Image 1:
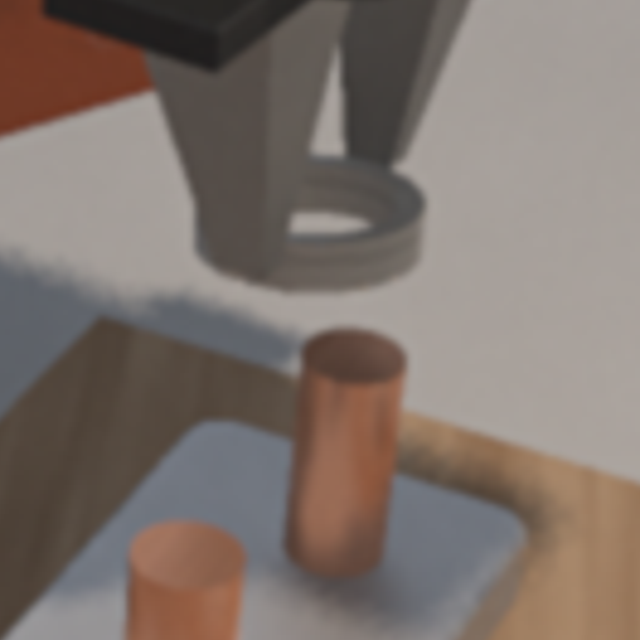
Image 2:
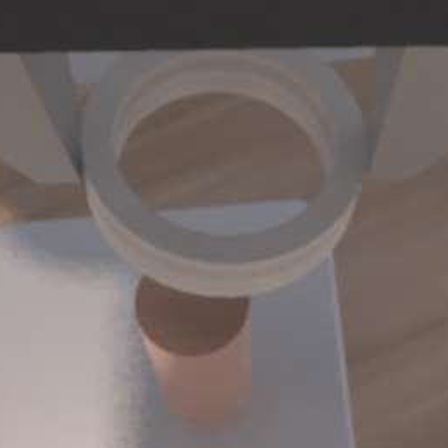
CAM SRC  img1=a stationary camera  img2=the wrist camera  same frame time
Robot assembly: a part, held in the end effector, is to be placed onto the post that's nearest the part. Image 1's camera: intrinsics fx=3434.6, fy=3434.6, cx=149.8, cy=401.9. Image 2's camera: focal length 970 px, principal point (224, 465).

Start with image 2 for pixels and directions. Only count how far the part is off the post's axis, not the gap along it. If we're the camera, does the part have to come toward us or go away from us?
toward us
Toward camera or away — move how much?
9.9 mm toward the camera.
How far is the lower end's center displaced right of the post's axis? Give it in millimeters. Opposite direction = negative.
5.2
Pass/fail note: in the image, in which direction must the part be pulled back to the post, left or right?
Left
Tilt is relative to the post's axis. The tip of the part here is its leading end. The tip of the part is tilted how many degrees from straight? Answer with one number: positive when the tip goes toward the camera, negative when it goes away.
+5.2°
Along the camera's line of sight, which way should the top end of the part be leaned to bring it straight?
Toward the camera
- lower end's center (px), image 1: (307, 247)
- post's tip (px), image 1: (354, 355)
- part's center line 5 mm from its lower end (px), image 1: (309, 213)
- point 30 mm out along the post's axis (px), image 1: (376, 160)
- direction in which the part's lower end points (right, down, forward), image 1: [-0.02, 0.90, 0.44]
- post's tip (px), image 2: (191, 301)
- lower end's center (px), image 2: (221, 178)
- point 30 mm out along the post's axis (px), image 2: (170, 176)
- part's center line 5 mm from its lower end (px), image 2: (223, 151)
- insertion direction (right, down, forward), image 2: [0.04, 0.23, 0.97]
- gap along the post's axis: 11.2 mm
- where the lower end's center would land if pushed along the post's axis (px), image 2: (224, 224)
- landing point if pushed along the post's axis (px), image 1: (300, 318)
